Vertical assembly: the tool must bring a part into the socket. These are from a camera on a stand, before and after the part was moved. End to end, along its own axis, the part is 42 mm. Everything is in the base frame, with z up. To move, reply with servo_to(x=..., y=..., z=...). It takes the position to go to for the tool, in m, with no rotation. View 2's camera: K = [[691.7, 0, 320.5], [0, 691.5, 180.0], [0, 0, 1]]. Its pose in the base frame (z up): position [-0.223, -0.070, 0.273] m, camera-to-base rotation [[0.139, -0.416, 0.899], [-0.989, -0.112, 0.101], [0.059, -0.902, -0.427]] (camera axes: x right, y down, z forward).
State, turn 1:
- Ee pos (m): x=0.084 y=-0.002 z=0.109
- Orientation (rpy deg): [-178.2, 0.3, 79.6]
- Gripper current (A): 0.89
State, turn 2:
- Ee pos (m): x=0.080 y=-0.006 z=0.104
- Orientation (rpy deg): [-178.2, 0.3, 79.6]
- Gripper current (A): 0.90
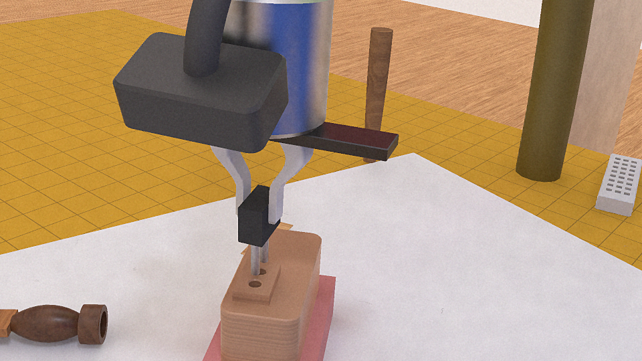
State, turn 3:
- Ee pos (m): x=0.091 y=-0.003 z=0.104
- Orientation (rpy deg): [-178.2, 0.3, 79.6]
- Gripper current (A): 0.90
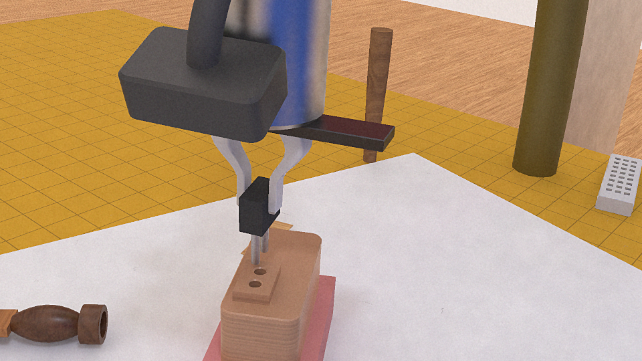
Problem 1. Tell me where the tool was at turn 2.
x=0.080 y=-0.006 z=0.104
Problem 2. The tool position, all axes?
x=0.091 y=-0.003 z=0.104
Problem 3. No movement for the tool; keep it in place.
servo_to(x=0.091, y=-0.003, z=0.104)
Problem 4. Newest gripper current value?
0.90 A
